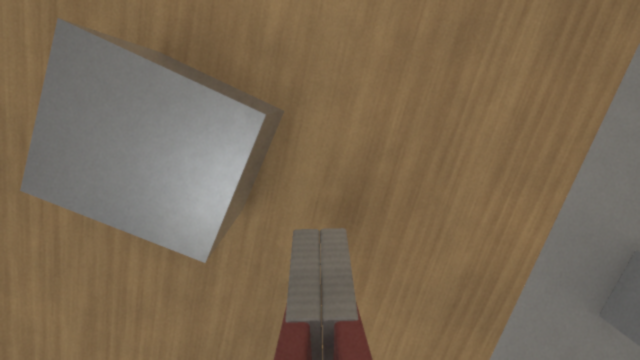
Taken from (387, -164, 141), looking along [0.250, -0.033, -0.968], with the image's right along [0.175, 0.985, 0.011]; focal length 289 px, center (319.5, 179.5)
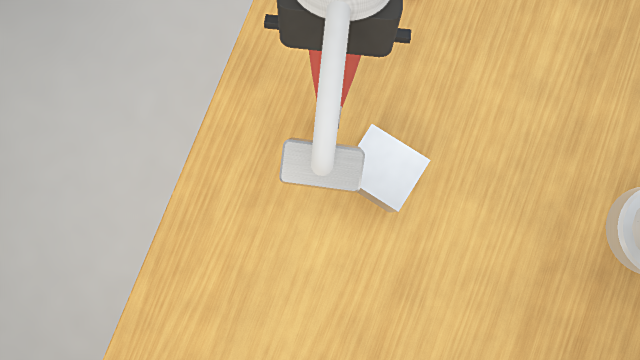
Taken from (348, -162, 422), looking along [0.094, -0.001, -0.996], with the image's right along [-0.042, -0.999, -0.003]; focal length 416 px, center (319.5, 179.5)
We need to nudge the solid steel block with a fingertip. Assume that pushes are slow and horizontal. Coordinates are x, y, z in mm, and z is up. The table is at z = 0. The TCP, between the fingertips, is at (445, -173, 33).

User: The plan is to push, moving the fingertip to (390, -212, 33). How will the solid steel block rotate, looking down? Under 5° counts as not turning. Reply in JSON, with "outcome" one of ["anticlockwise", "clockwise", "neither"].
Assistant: {"outcome": "anticlockwise"}

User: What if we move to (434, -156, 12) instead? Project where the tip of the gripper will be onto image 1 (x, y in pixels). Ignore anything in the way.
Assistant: (352, 203)

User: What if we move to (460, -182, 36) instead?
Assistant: (305, 290)

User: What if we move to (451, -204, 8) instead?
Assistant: (261, 246)
